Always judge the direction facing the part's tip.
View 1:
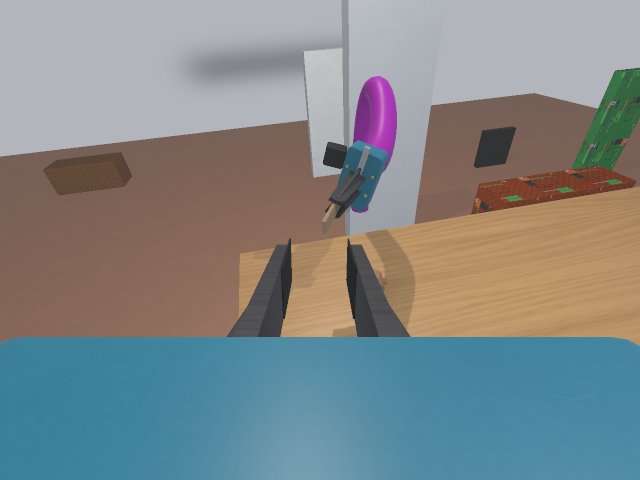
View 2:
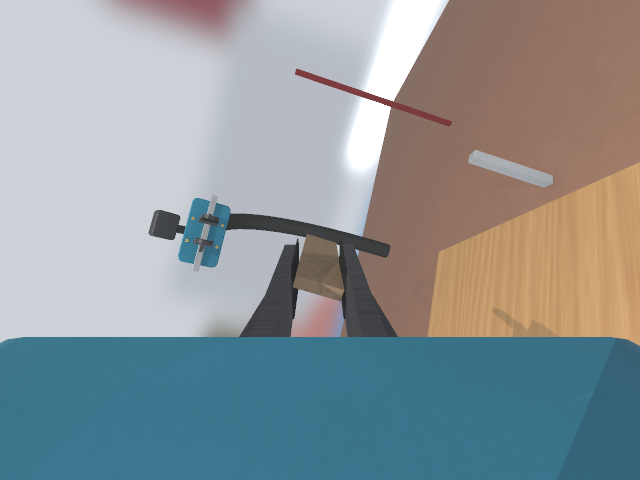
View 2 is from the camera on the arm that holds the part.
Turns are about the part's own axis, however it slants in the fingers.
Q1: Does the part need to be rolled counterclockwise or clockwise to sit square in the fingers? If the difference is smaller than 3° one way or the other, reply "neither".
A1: clockwise
